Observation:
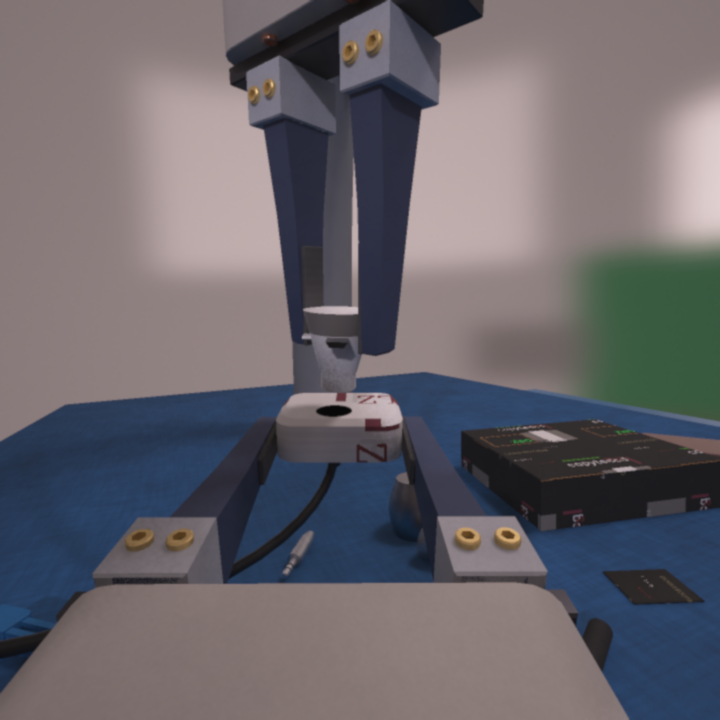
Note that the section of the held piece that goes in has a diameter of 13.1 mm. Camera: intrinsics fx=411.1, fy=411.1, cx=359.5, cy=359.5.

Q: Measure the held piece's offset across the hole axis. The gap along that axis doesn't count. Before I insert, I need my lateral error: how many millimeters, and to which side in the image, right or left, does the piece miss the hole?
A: 1.7 mm, right
